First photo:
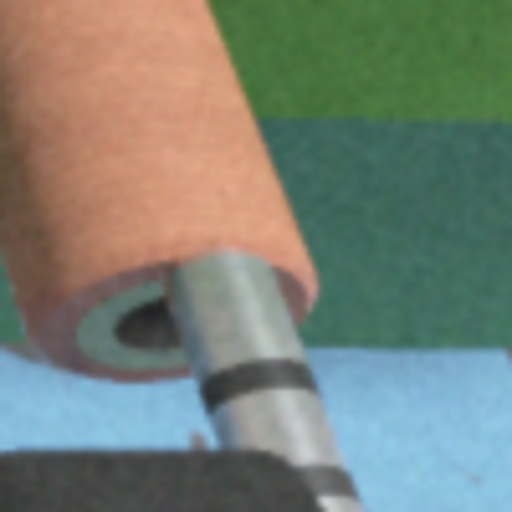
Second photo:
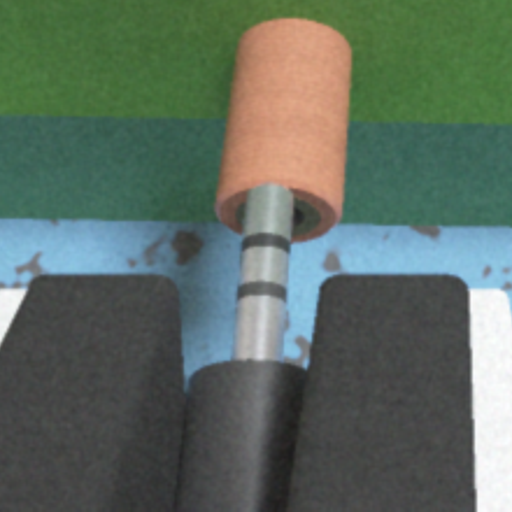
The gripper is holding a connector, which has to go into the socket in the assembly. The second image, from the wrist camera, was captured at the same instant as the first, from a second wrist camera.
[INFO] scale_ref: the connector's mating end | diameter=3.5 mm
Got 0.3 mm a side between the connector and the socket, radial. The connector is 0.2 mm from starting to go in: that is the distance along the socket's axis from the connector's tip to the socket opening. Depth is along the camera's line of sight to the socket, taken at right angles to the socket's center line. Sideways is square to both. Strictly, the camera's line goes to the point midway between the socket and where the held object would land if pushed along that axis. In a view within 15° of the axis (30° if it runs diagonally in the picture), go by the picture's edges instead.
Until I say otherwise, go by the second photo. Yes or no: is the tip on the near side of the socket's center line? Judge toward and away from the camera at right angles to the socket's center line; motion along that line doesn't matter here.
yes
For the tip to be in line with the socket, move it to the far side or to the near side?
far side
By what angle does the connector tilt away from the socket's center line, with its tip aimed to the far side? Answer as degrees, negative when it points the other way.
-2
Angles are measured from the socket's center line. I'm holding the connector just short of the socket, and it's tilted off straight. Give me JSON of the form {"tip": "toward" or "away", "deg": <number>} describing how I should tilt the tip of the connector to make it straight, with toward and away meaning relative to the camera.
{"tip": "away", "deg": 2}
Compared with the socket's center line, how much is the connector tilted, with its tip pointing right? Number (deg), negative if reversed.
-1
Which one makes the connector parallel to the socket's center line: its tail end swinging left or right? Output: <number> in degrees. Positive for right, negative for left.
-1
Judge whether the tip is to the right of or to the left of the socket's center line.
left
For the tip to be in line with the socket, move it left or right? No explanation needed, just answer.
right
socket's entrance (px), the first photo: (173, 321)
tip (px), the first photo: (211, 263)
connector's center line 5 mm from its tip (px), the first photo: (263, 406)
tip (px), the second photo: (270, 189)
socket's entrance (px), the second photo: (278, 216)
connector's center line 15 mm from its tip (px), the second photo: (253, 399)
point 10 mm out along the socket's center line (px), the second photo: (265, 345)
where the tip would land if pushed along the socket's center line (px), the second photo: (270, 187)
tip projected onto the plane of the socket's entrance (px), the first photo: (208, 258)
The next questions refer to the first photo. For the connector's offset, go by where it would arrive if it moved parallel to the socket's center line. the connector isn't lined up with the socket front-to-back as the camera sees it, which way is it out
forward, toward the camera
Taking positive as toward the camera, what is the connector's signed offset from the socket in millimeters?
+3.9 mm
